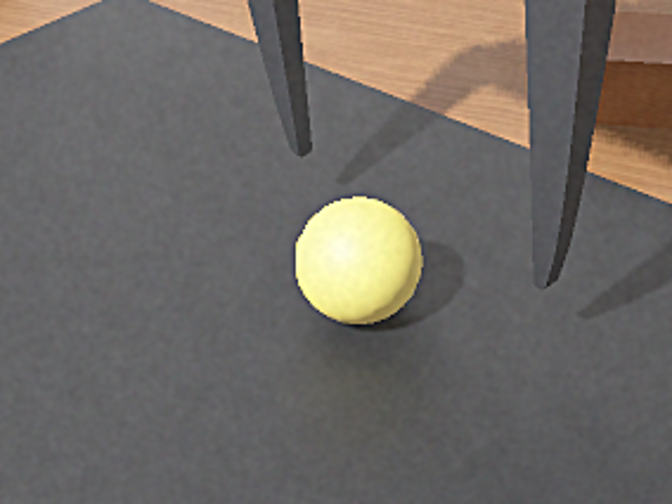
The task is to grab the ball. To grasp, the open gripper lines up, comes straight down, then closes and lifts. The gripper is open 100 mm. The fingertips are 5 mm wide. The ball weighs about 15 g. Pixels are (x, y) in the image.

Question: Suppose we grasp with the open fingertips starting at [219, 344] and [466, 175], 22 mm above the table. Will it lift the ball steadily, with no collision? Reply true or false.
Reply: true
